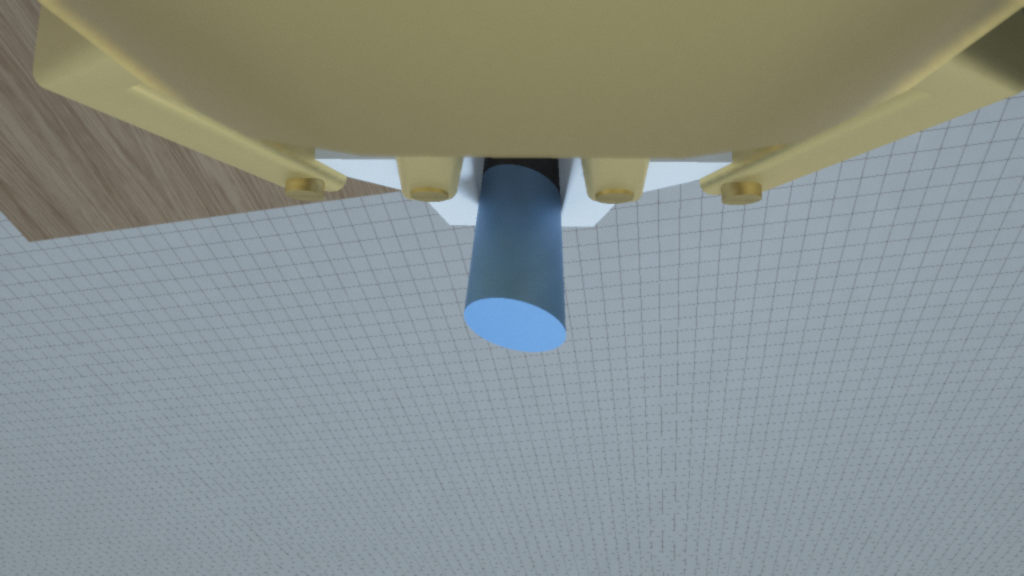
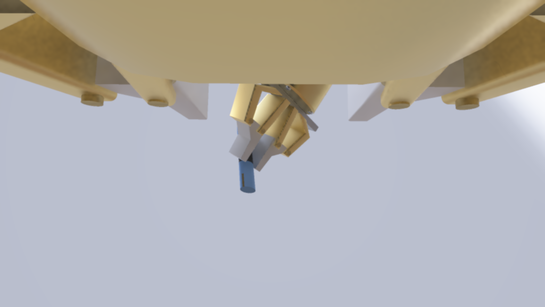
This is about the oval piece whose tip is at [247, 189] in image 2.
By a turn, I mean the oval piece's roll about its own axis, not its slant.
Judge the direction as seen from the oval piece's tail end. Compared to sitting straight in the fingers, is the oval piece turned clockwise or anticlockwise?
clockwise
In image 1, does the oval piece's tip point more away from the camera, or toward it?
away
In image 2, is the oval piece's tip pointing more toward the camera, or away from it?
toward
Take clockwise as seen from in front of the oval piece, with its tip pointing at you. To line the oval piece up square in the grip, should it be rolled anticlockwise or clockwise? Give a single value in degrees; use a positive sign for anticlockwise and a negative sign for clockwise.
-24.4
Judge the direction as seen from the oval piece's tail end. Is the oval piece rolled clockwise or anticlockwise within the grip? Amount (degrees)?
clockwise, 24.4 degrees
